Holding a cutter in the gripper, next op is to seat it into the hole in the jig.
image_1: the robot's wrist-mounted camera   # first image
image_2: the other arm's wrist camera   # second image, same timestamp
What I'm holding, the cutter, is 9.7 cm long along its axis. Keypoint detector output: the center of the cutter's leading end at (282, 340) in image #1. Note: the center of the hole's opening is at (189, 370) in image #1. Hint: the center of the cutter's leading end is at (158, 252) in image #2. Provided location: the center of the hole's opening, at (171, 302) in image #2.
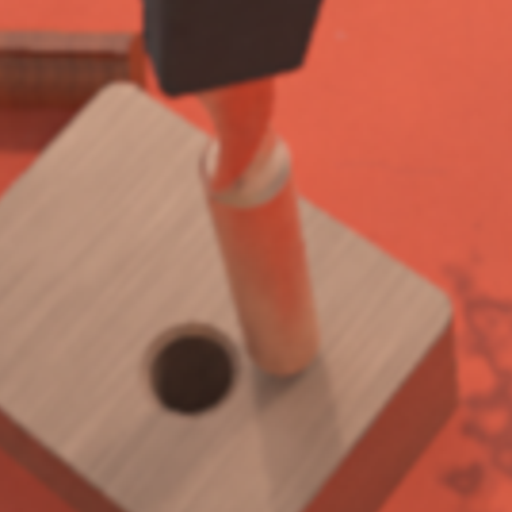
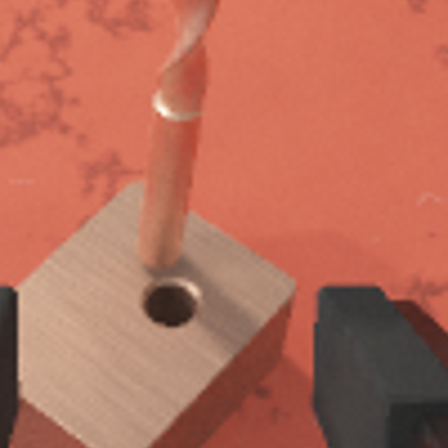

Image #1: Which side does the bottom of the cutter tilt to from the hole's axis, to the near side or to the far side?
Far side
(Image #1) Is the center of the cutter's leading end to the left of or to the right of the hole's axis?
Right
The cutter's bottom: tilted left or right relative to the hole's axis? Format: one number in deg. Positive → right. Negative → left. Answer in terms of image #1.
-1
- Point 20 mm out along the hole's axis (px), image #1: (160, 293)
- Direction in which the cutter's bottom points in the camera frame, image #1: [0.12, 0.55, 0.83]
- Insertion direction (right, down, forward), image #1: [0.15, 0.58, 0.80]
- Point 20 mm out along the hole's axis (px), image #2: (177, 240)
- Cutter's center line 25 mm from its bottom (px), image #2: (170, 169)
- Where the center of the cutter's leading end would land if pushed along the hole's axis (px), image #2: (158, 256)
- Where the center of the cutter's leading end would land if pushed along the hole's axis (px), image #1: (284, 345)
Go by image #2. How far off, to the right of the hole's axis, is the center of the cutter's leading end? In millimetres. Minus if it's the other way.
-3.4
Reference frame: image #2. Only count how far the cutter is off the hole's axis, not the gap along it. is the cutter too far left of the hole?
yes
